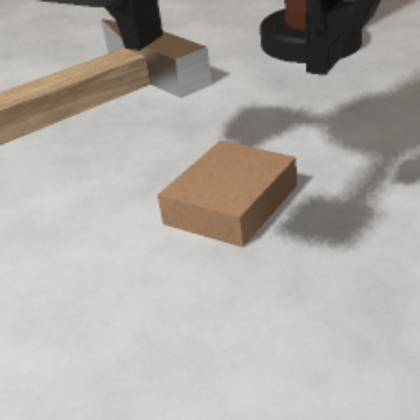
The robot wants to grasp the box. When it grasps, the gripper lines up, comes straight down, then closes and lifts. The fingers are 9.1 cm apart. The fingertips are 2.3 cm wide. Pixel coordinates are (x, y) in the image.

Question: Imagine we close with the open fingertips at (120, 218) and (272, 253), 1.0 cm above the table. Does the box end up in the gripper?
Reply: No.
